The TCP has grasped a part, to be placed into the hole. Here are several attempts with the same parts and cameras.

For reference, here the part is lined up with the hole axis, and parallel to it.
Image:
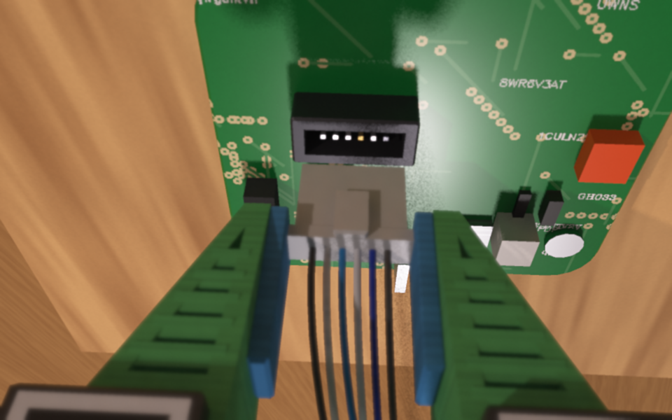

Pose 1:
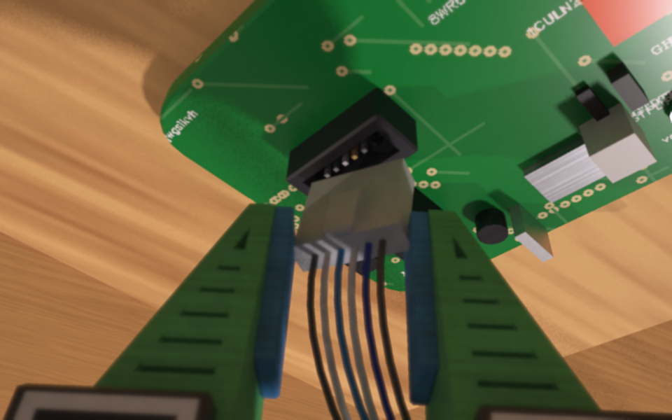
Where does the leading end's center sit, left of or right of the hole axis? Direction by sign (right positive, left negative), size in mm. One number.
2
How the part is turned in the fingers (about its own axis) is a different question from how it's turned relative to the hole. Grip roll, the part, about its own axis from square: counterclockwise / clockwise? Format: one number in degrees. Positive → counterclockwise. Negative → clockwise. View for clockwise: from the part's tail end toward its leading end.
26
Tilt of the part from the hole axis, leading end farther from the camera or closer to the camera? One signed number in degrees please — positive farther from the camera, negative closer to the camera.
5
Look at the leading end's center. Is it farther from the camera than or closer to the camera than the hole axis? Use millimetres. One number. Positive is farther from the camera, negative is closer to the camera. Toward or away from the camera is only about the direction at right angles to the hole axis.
0
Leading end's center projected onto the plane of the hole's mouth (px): [362, 168]
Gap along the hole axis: 3 mm

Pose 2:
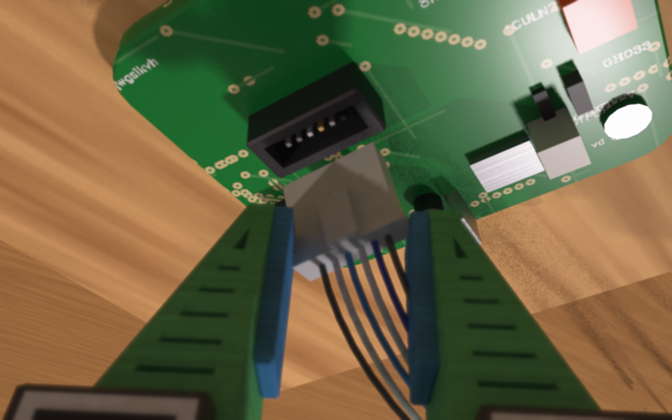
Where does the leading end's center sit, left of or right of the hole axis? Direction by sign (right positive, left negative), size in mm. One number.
2
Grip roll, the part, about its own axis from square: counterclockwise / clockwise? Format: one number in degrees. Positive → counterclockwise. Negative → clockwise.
27
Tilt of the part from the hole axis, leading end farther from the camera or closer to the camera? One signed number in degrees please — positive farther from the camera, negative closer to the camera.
-4
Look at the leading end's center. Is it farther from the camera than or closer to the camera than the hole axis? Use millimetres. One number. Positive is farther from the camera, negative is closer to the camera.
2
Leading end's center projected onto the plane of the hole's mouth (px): [331, 145]
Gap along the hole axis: 6 mm

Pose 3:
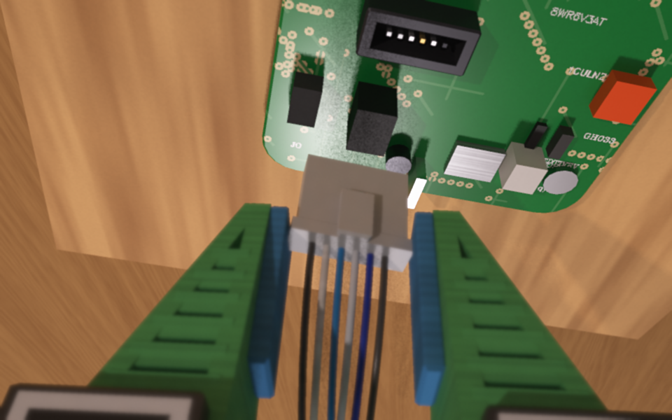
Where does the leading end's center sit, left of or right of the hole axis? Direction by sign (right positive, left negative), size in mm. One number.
-10
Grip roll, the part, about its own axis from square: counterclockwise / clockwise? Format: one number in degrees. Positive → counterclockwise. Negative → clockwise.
-12
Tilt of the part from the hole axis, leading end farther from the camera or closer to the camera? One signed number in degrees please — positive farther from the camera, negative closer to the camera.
-2
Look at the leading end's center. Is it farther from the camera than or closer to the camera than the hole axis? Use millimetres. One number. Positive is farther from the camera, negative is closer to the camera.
4
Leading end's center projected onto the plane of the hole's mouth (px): [358, 69]
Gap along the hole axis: 26 mm

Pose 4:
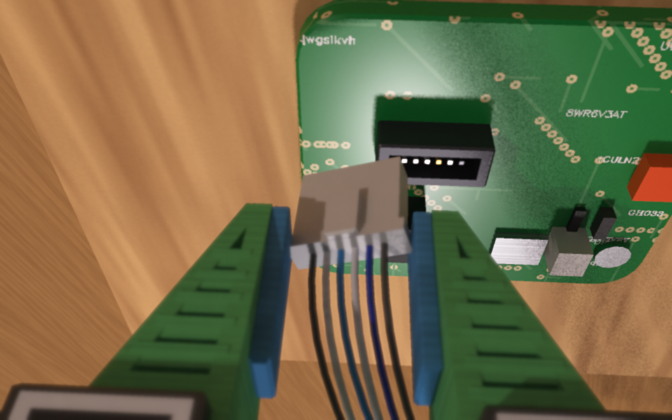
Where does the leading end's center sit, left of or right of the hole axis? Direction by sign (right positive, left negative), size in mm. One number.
-13
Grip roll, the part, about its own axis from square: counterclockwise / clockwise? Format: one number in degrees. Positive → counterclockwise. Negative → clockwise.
20
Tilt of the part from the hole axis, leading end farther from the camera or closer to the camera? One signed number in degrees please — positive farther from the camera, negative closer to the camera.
0
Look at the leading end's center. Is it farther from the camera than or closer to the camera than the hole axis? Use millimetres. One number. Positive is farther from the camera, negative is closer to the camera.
-11
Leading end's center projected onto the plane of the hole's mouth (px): [356, 123]
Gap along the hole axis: 12 mm

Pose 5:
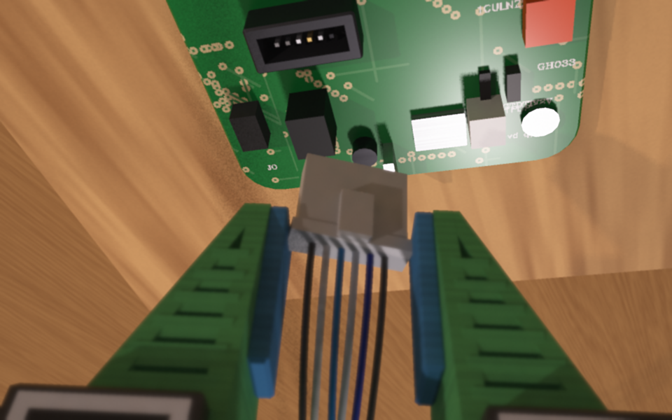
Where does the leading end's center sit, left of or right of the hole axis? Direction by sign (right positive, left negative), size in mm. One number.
10
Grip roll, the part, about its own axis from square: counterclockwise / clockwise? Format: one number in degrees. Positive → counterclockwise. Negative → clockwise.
-13
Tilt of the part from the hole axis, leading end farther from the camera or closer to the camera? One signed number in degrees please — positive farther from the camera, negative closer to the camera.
-3
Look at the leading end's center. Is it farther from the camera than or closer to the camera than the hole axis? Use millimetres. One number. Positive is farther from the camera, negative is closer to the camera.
3
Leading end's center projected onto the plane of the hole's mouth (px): [358, 63]
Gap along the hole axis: 28 mm
